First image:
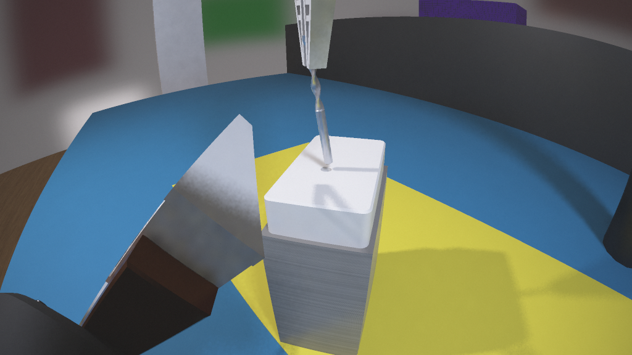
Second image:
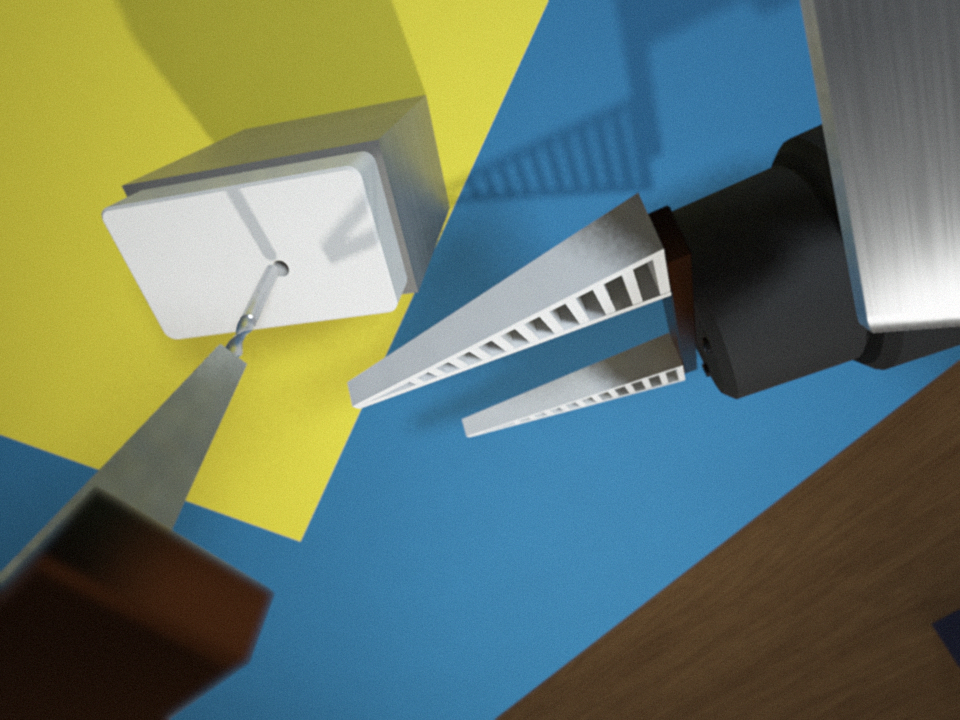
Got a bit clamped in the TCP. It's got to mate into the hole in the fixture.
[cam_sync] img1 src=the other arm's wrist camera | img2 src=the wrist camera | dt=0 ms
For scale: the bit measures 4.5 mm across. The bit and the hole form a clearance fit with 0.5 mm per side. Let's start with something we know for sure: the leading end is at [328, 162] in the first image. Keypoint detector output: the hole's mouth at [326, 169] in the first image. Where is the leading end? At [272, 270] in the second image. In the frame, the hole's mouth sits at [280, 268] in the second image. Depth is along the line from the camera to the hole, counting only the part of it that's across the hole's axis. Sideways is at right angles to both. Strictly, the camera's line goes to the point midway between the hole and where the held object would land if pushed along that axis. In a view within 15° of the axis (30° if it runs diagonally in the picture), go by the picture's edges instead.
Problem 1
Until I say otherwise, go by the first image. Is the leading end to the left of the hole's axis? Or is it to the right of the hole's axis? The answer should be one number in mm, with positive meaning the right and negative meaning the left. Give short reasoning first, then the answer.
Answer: Leading end at [328, 162], hole at [326, 169]
Gap along the axis ≈ 3.5 mm
Pushed straight in, it lands at [328, 168]
Its miss has a component of 2.4 px to the right
Scale that way ≈ 1.92 px/mm
Offset = 2.4 / 1.92 = 1.2 mm
Final answer: 1.2
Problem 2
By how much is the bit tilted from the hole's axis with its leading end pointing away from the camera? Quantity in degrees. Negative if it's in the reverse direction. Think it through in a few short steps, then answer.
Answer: If it were straight, the bit would be seen about 65° from end-on
It's seen about 62° from end-on
Its back end leans 65 - 62 = 3° nearer to the camera, so its leading end points further from the camera
Final answer: 3
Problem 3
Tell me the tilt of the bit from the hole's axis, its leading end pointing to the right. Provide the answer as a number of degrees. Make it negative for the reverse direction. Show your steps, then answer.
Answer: Leading end at [328, 162]
30 mm back along its center line: [319, 107]
If it were straight, that would be at [328, 105]
The difference has a component of 8.9 px to the left
At about 2.11 px/mm, that's 8.9 / 2.11 = 4.2 mm
Its back end leans asin(4.2 / 30) = 8° that way, so its leading end points to the right
Final answer: 8
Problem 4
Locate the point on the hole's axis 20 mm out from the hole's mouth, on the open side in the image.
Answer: [326, 132]
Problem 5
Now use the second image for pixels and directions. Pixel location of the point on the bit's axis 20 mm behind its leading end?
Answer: [256, 304]
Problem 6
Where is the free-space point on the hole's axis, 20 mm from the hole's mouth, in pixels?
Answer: [254, 295]
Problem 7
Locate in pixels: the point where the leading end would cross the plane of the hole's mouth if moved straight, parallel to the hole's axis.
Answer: [277, 265]
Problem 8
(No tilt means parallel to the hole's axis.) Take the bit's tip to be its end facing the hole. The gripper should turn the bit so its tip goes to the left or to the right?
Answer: So the tip goes to the right.
